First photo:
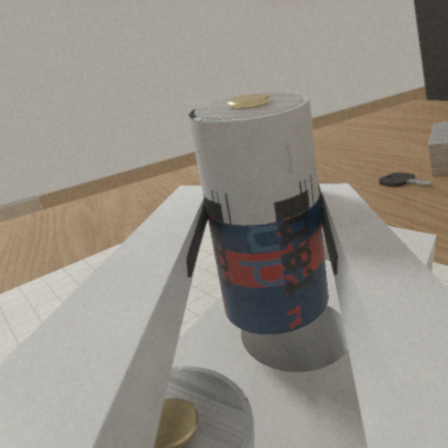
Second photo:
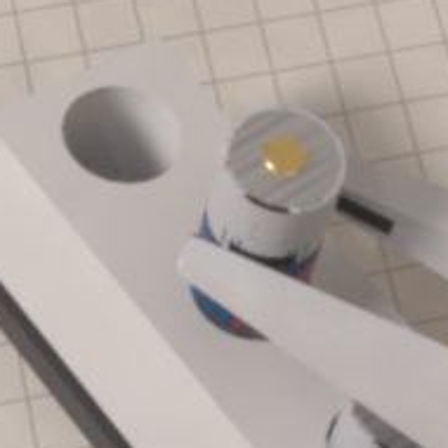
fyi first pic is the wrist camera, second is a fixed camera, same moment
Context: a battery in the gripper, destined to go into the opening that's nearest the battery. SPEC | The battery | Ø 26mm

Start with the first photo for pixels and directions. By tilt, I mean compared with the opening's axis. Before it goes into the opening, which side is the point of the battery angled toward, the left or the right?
It's angled toward the right.
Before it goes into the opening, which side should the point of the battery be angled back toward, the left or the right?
It should be angled back toward the left.
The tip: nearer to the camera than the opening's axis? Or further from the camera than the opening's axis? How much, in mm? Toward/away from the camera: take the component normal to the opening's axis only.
further, 1 mm
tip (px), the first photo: (276, 300)
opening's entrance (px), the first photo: (295, 331)
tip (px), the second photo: (247, 278)
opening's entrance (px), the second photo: (251, 287)
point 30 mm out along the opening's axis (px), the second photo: (280, 207)
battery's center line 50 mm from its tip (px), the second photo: (284, 158)
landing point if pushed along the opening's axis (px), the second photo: (239, 301)
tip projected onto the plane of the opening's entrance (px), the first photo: (276, 329)
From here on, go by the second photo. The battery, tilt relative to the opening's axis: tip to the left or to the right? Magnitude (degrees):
right, 1.2°
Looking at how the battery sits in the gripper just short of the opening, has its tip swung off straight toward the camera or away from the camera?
Its tip has swung 6.1° away from the camera.
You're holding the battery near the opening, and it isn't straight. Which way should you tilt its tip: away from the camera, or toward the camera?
toward
